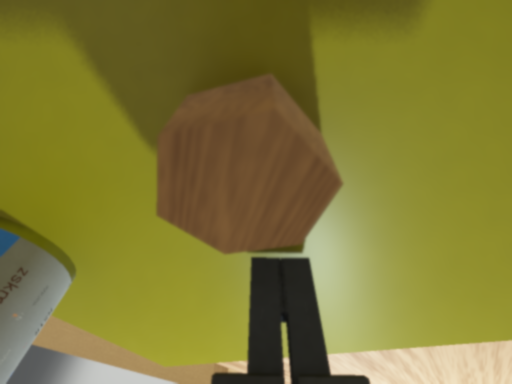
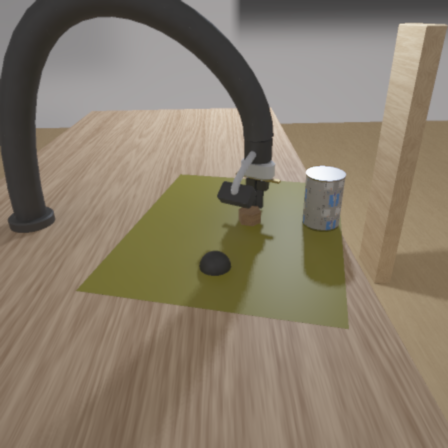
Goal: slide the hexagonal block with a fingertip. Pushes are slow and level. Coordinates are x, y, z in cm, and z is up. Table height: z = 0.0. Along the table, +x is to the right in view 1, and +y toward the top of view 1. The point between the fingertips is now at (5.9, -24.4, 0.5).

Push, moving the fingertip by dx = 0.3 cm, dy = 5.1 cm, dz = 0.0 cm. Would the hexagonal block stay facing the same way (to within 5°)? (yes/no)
no

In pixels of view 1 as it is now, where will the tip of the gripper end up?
(299, 180)

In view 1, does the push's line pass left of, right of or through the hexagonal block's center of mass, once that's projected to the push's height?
Right of it

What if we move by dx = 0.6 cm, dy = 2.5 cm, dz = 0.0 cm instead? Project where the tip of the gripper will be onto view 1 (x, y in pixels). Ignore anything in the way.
(298, 229)

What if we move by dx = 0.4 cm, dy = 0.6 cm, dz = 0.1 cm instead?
(289, 257)
